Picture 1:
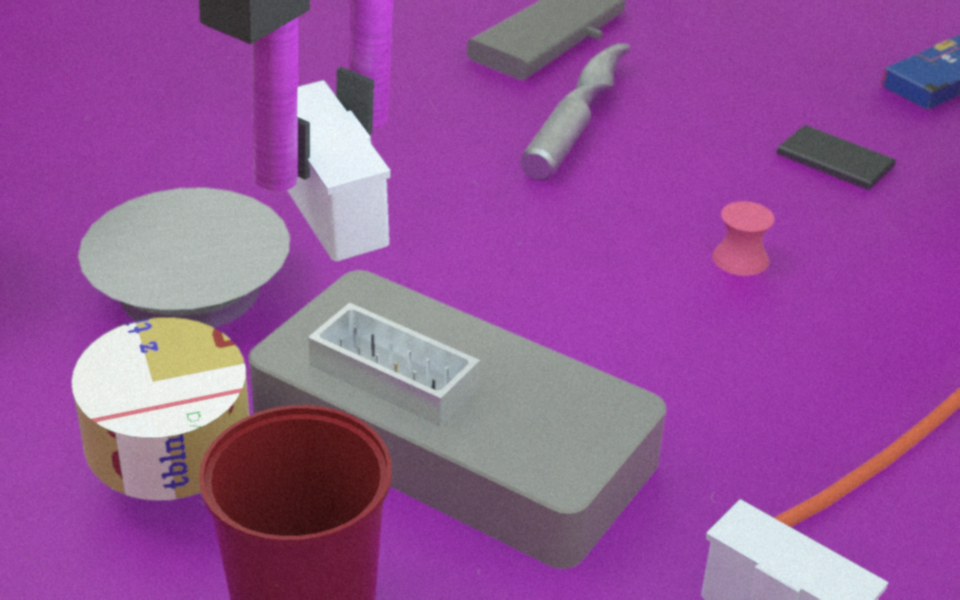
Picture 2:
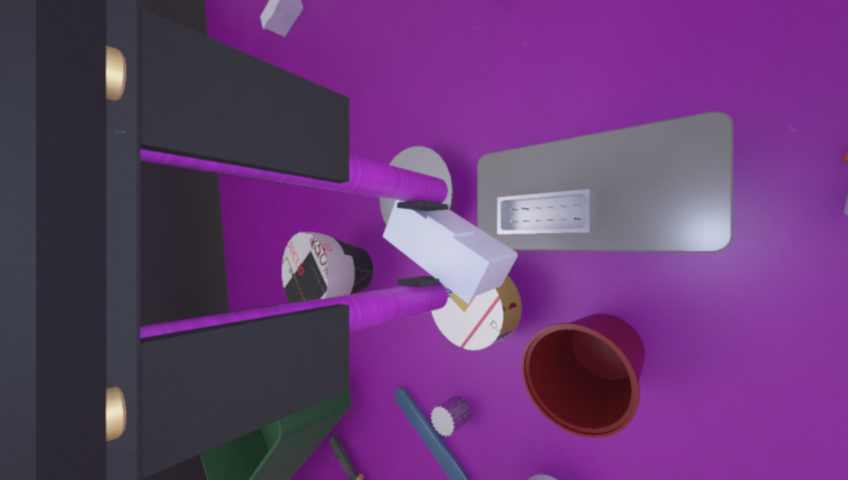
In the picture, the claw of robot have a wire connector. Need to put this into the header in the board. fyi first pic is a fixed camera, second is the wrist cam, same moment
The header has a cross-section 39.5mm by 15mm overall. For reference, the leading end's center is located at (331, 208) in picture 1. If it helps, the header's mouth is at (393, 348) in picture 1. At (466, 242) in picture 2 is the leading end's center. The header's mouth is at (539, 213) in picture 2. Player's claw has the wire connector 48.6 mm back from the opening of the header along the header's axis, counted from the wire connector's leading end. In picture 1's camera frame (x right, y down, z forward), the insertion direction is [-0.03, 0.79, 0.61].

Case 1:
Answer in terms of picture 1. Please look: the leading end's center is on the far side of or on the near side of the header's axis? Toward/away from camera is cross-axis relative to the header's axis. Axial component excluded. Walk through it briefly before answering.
Picture 1: leading end at (331, 208), header at (393, 348)
Picture 2: leading end at (466, 242), header at (539, 213)
Let g be the gap along the axis, d the offset away from picture 1's camera, and s the offset to the right in picture 1
s ≈ -14.8 mm
In picture 1 it looks 34.2 mm out along the axis: 0.77 g + 0.64 d + 0.02 s = 34.2
In picture 2 it looks 14.1 mm across the axis (down is positive): -0.67 d - 0.74 s = 14.1
Solving: g = 48.7 mm, d = -4.7 mm
Answer: Near side
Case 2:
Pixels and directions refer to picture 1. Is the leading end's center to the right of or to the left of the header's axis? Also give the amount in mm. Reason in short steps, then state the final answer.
Leading end at (331, 208), header at (393, 348)
Gap along the axis ≈ 48.6 mm
Pushed straight in, it lands at (337, 361)
Its miss has a component of 56.4 px left
Scale that way ≈ 3.81 px/mm
Offset = 56.4 / 3.81 = 14.8 mm
Answer: Left, 14.8 mm
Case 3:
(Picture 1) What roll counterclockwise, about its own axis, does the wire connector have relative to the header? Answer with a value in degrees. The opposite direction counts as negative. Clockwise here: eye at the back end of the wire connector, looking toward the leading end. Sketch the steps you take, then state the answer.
Across its leading end, its midline runs from (303, 216) to (359, 200)
Matched to the header, that would run from (313, 223) to (349, 192)
So it's rolled about 31° clockwise
Answer: -31
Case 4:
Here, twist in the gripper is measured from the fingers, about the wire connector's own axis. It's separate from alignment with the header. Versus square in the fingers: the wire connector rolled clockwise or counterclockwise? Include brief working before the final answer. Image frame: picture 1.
Across its leading end, its midline runs from (303, 216) to (359, 200)
Square in the fingers, that would run from (313, 223) to (349, 192)
So it's rolled about 31° clockwise
Answer: Clockwise
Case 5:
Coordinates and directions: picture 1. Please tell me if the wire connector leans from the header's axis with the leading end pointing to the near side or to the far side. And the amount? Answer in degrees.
Far side, 3°
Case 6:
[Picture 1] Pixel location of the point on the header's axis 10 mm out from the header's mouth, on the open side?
(393, 319)
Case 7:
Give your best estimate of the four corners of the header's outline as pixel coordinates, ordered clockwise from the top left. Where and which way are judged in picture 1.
(316, 336), (350, 307), (471, 361), (439, 392)
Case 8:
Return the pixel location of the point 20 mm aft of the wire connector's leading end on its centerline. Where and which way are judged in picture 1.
(326, 140)
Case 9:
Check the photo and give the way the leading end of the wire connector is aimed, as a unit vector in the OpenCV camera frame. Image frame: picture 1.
[0.00, 0.75, 0.66]
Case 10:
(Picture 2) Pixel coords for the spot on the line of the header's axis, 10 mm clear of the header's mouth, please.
(530, 212)
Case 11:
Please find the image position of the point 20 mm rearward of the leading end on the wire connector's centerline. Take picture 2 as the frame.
(434, 247)
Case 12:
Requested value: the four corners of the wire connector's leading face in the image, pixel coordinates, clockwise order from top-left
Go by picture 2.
(436, 201), (519, 253), (500, 288), (423, 233)
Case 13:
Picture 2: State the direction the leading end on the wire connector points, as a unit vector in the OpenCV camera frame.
[0.63, -0.08, 0.77]
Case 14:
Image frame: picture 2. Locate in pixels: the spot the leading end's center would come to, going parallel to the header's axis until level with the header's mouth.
(521, 240)
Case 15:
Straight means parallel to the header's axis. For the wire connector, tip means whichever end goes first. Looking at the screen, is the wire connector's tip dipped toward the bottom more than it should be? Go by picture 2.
No
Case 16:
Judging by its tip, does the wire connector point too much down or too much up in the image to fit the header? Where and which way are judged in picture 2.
up
